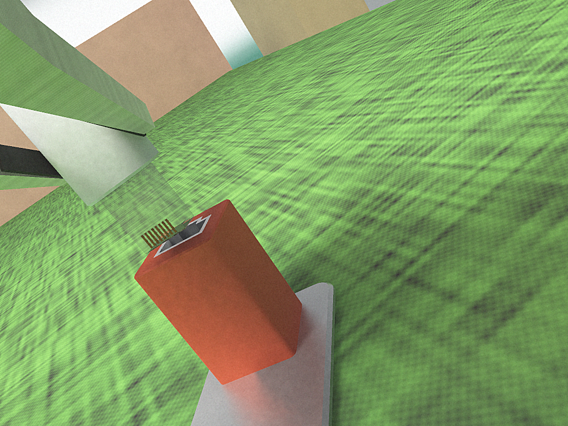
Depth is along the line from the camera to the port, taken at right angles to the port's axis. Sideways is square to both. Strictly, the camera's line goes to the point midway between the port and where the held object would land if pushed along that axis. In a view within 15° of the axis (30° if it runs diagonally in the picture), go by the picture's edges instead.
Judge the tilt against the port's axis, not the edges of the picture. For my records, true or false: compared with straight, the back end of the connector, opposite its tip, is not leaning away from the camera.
False
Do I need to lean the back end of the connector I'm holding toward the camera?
Yes.
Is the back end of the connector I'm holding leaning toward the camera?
No.
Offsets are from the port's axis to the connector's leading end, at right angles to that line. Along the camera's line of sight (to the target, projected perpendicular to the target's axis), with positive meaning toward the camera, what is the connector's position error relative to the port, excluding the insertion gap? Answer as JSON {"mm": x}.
{"mm": 8.5}
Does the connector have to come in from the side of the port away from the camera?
No
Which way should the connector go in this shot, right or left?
It should go right.
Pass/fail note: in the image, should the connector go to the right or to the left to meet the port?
To the right
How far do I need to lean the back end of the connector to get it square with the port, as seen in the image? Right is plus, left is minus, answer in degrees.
2.4°
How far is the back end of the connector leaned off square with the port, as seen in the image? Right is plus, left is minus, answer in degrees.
-2.4°
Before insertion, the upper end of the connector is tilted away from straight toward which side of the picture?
Left
